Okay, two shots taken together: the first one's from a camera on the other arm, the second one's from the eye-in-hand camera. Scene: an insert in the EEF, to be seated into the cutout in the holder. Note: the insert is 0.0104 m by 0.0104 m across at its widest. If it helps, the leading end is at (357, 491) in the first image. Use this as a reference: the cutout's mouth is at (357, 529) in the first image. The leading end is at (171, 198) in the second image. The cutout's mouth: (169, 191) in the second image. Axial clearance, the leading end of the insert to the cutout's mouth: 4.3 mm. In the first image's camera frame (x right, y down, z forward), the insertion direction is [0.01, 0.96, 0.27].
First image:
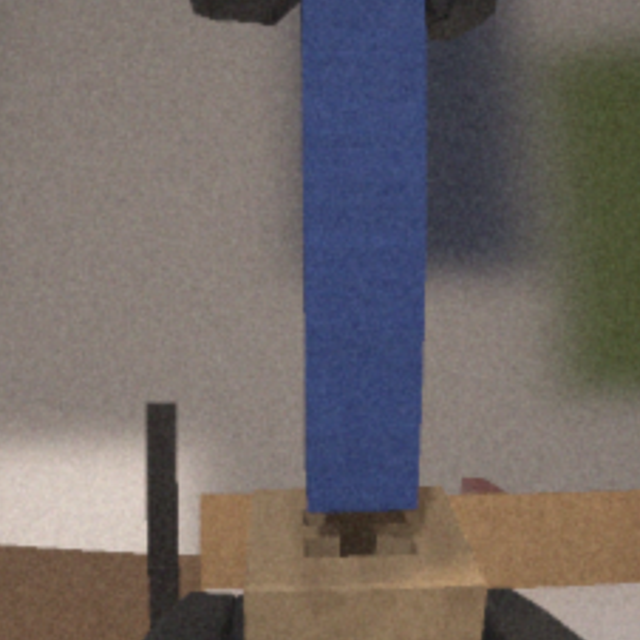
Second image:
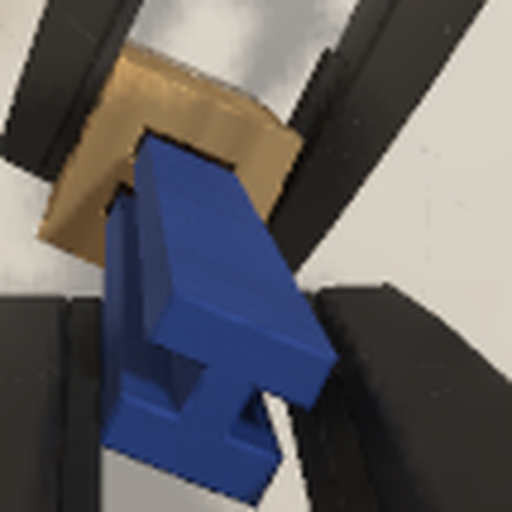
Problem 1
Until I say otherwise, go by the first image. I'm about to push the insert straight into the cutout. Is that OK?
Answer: Yes. It's lined up and straight, so push it straight in.
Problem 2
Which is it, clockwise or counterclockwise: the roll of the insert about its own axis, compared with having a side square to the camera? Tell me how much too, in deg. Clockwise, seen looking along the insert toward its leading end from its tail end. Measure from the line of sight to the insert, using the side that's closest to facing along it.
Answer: Counterclockwise, 5.4°
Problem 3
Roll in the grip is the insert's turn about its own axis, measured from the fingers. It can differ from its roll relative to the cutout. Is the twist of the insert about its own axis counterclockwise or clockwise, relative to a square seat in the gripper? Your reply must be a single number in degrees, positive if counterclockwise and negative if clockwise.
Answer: -25.7
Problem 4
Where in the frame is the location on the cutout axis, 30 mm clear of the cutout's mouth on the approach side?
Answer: (362, 232)
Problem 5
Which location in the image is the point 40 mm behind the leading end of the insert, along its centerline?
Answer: (359, 77)
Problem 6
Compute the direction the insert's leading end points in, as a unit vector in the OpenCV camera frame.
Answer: [0.01, 0.96, 0.27]
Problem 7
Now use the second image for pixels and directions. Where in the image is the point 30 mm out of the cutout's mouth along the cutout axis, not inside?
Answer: (183, 250)
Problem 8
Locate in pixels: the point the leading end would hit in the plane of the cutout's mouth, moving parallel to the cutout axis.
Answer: (169, 191)
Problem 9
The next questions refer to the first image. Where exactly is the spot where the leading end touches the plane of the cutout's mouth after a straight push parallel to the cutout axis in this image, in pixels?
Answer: (356, 529)
